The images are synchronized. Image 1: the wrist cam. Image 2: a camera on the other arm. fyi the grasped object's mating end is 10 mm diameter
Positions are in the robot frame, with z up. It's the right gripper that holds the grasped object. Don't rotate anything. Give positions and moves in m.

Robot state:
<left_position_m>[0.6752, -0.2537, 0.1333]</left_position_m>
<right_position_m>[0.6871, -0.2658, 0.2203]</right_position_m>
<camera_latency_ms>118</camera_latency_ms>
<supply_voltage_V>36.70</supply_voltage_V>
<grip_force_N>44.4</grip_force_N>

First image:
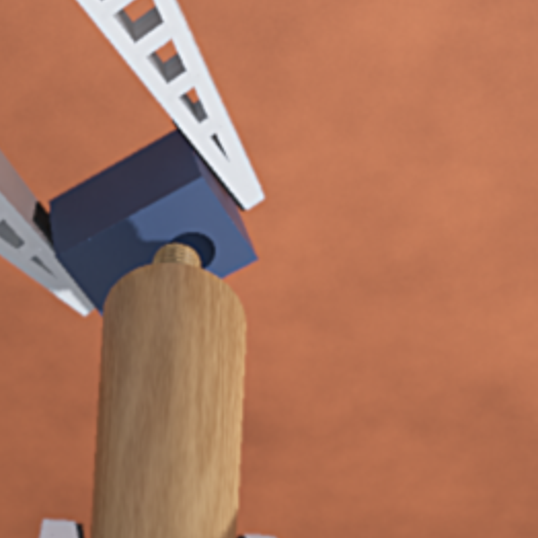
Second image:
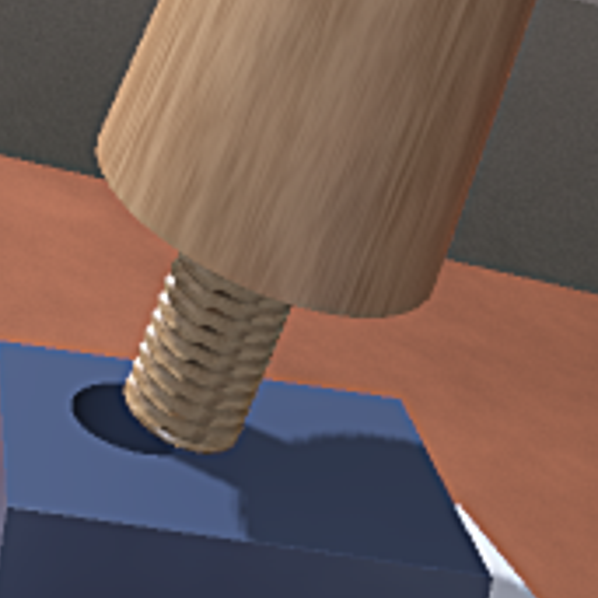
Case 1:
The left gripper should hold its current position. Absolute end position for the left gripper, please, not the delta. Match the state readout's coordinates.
[0.6752, -0.2537, 0.1333]
